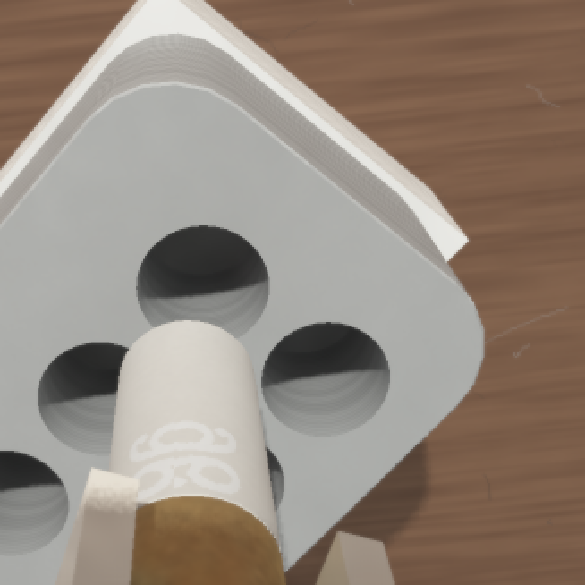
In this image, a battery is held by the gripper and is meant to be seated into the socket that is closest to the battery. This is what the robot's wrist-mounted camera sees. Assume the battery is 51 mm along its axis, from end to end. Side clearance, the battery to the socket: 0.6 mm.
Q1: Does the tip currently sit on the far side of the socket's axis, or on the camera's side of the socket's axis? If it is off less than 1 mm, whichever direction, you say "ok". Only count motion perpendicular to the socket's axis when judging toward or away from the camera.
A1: Far side

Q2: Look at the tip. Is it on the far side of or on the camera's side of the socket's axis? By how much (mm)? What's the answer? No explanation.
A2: Far side, 5.0 mm

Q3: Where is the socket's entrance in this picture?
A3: (202, 287)

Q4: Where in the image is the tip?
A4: (187, 379)

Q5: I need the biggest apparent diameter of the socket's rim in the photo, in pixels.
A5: 133 px

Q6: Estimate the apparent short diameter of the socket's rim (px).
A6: 121 px

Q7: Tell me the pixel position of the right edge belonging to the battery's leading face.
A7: (254, 378)

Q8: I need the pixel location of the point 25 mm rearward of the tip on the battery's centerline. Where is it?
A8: (189, 542)

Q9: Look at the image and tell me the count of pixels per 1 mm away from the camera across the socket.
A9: 7.9

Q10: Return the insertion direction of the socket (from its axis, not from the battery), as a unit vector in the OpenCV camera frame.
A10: [-0.01, -0.29, 0.96]

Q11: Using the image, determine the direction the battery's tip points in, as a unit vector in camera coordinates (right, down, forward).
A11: [-0.01, -0.30, 0.95]

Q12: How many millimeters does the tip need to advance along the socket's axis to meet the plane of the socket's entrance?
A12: 12.0 mm

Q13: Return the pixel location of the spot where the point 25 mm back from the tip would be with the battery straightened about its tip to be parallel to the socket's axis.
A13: (187, 541)

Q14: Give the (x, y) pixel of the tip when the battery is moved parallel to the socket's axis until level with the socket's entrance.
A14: (186, 326)
